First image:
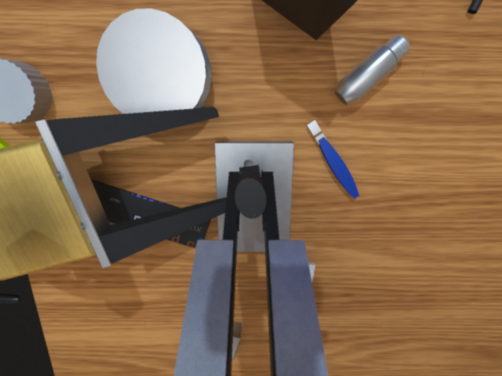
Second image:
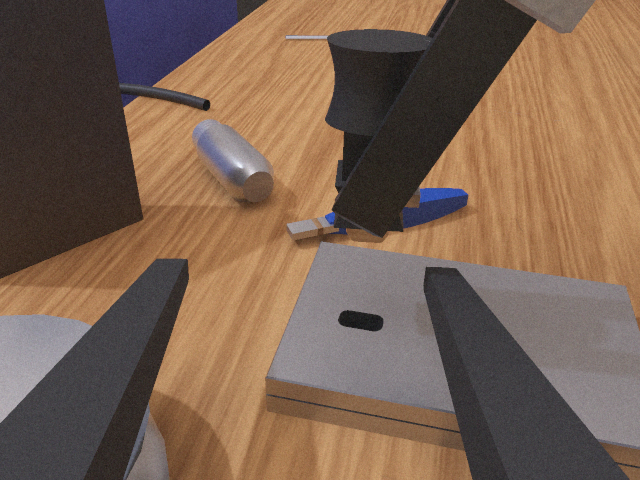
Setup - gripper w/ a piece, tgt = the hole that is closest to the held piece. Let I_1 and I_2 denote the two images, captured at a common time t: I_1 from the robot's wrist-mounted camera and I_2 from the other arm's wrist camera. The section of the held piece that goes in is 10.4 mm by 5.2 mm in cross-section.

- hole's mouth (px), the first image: [248, 167]
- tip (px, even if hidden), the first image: [250, 175]
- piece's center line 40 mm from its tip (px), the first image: [250, 194]
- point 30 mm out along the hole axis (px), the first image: [248, 177]
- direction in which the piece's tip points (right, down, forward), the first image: [0.00, -0.29, 0.96]
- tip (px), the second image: [367, 237]
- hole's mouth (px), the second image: [360, 320]
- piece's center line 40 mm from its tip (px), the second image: [379, 76]
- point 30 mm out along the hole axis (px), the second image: [367, 225]
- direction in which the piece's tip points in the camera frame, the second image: [-0.02, 0.82, 0.57]
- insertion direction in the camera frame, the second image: [-0.02, 0.82, 0.57]
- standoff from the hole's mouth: 25.4 mm
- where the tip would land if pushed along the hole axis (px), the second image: [361, 316]
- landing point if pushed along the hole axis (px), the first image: [250, 167]
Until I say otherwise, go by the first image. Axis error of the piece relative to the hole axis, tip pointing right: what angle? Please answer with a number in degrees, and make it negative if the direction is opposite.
0
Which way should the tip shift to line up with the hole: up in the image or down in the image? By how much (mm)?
down, 0.2 mm
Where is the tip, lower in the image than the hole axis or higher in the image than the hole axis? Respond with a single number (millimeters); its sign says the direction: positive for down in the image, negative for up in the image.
-0.2
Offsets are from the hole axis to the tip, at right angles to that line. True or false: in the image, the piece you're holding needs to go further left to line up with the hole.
True
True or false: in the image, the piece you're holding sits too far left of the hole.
False
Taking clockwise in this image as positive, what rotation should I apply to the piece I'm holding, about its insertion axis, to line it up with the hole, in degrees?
+8°
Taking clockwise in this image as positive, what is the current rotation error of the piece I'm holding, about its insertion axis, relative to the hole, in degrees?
-8°
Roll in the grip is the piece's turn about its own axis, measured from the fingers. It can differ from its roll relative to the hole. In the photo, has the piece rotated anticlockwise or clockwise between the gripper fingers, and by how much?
It has rotated 8° anticlockwise between the fingers.
